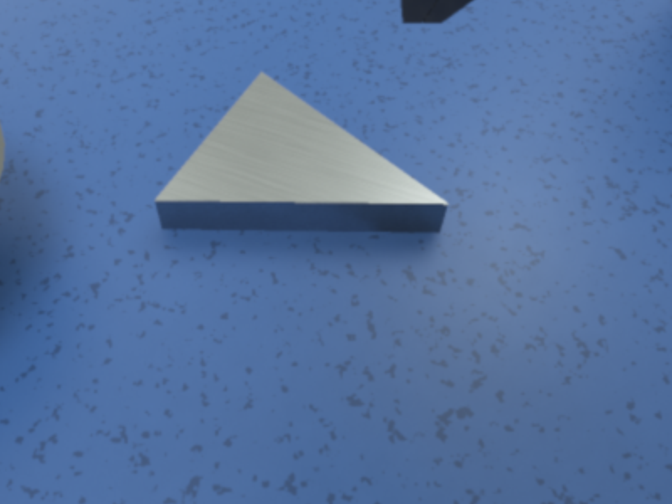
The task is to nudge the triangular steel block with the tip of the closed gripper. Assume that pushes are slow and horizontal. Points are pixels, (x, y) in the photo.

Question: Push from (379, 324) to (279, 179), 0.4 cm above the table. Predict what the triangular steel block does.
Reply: It slides along with almost no turn.
